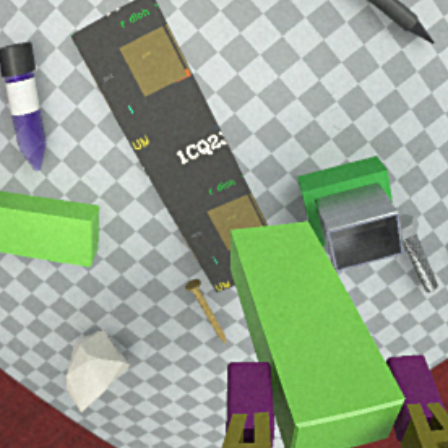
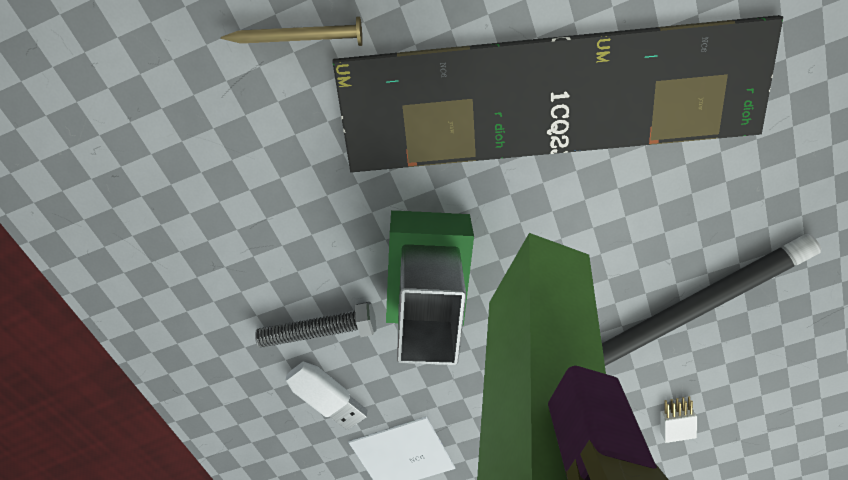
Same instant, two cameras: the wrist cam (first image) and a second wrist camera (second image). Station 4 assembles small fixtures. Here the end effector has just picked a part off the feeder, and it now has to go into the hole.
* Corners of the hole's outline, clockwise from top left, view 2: (404,292), (462,295), (454,362), (400,360)
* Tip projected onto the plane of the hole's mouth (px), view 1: (264,212)
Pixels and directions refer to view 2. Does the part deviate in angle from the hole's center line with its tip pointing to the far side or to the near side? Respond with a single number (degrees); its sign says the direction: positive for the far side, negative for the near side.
-6
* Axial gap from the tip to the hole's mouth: 23 mm
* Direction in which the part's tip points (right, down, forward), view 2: [0.13, -0.59, 0.80]
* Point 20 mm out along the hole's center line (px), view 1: (380,272)
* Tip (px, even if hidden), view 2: (537,277)
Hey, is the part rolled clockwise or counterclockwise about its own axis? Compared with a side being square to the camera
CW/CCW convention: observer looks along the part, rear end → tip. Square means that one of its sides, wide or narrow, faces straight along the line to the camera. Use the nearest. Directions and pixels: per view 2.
Clockwise
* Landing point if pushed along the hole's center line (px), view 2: (522,235)
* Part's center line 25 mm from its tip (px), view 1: (290,296)
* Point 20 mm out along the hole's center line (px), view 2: (432,371)
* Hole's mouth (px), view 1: (366,243)
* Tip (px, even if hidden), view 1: (268,244)
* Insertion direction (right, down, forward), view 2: [-0.02, -0.48, 0.88]
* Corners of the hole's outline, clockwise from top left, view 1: (329,232), (396,215), (401,252), (337,269)
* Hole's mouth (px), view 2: (430,328)
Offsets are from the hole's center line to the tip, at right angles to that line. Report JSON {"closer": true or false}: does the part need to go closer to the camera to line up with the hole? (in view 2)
{"closer": false}
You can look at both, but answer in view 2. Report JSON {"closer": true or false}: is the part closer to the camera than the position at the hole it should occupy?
{"closer": true}
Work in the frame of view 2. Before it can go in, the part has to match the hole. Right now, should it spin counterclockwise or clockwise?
counterclockwise
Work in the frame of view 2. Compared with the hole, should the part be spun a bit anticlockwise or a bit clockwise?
anticlockwise
